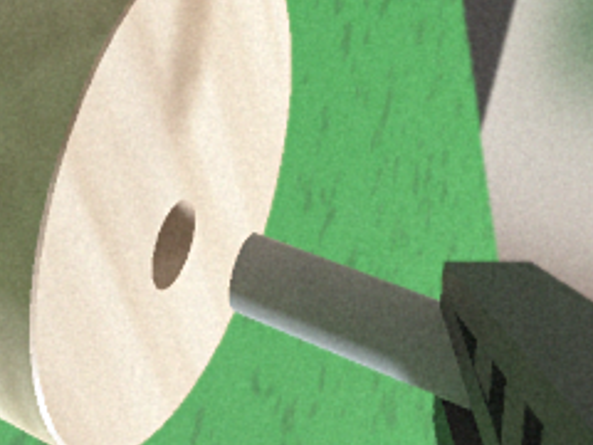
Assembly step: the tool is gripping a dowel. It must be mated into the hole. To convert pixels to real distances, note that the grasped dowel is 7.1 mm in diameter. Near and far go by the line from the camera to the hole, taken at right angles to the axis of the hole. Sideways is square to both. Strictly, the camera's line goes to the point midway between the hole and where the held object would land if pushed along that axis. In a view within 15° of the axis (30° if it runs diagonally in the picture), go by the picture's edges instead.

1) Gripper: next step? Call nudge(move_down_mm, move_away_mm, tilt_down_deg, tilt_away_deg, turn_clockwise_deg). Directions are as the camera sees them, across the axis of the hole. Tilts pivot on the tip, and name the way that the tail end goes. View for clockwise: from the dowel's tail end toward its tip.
nudge(0.0, 0.4, 0, 0, 0)
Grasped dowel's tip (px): [245, 271]
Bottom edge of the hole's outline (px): [159, 289]
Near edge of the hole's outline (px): [157, 237]
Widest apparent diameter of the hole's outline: 95 px
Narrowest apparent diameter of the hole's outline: 35 px
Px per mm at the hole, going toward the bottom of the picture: 11.0
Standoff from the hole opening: 8 mm
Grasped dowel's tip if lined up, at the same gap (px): [246, 272]
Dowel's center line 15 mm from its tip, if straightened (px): [401, 332]
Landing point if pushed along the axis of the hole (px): [172, 243]
